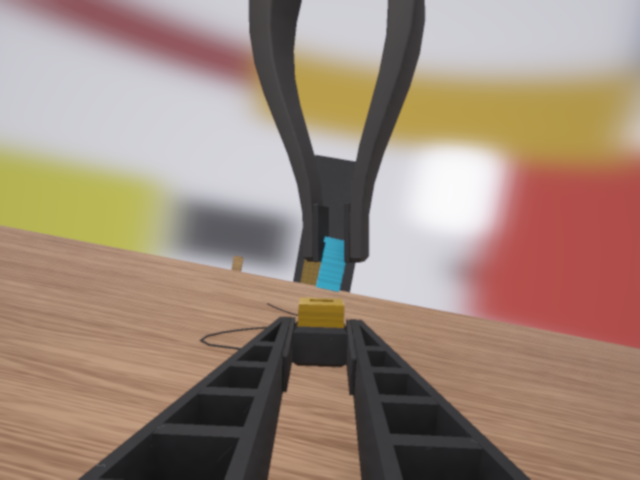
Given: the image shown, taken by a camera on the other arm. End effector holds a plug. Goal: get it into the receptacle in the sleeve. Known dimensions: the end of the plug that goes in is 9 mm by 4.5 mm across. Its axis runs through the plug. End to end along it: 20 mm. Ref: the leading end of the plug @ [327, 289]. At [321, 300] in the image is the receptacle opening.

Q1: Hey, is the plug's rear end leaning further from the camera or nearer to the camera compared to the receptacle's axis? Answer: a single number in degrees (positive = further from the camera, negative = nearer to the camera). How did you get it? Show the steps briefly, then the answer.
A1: If it were straight, the plug would be seen about 82° from end-on
It's seen about 82° from end-on
Its rear end leans 82 - 82 = 0°
Answer: 0

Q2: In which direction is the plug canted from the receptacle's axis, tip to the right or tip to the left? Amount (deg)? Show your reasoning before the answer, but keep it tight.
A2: Tip at [327, 289]
10 mm back along its center line: [333, 263]
If it were straight, that would be at [328, 263]
The difference has a component of 4.7 px to the right
At about 2.6 px/mm, that's 4.7 / 2.6 = 1.8 mm
Its rear end leans asin(1.8 / 10) = 10° that way, so its tip points to the left
Answer: 10 deg left

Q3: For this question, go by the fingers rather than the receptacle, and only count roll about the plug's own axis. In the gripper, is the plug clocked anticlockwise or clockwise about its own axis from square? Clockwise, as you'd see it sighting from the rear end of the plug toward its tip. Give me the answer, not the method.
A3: anticlockwise

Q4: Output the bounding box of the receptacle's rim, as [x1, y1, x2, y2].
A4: [309, 299, 333, 302]

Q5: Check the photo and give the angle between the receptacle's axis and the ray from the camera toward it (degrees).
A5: 80

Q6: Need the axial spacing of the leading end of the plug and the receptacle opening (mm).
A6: 4.7

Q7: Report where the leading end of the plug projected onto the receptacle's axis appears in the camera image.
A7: [321, 288]

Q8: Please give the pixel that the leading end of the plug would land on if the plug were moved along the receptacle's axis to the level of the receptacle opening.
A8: [326, 301]
